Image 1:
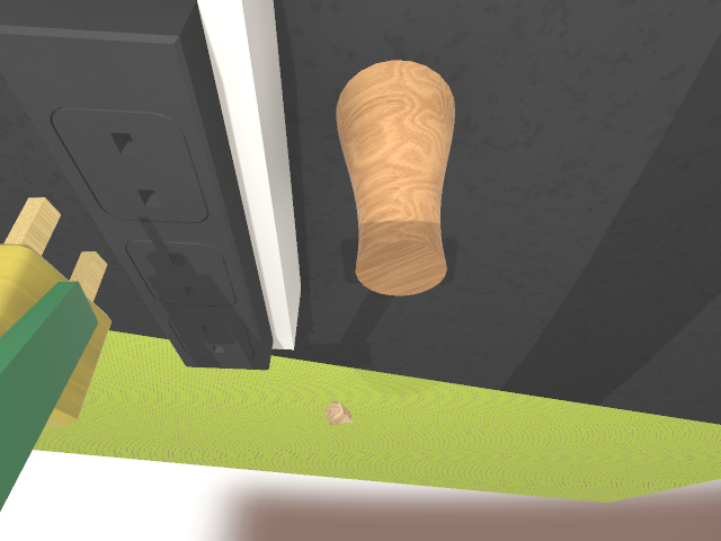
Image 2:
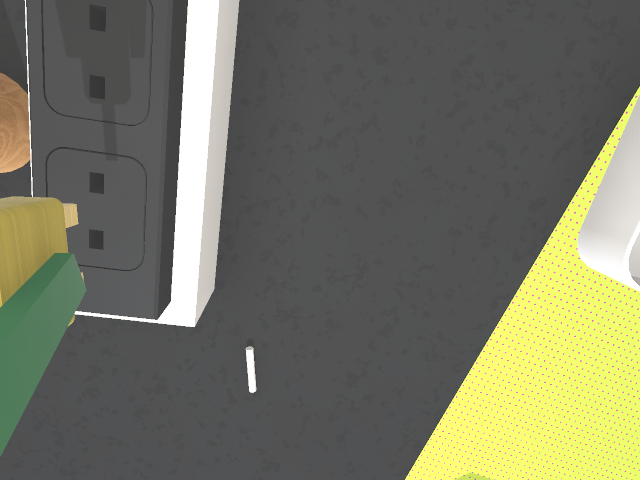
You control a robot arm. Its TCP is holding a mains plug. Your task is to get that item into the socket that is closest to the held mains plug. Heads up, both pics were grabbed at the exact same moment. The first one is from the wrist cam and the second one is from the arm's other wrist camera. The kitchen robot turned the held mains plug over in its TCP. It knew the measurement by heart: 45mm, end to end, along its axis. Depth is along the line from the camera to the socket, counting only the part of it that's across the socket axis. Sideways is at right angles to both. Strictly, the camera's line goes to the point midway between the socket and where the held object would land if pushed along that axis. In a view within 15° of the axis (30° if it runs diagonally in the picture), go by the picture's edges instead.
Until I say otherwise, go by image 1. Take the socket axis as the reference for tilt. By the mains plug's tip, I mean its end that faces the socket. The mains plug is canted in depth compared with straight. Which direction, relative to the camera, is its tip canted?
Toward the camera

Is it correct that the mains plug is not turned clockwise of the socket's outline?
Yes

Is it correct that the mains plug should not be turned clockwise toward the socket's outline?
No

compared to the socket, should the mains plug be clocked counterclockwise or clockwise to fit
clockwise

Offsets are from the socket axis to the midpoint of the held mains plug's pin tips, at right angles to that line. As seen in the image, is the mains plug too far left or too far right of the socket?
Too far left

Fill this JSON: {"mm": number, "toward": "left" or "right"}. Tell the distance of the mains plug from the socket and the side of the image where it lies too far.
{"mm": 8, "toward": "left"}

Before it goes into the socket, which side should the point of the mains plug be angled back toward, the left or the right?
It should be angled back toward the right.

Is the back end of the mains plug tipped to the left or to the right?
right

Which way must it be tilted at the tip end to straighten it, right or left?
right
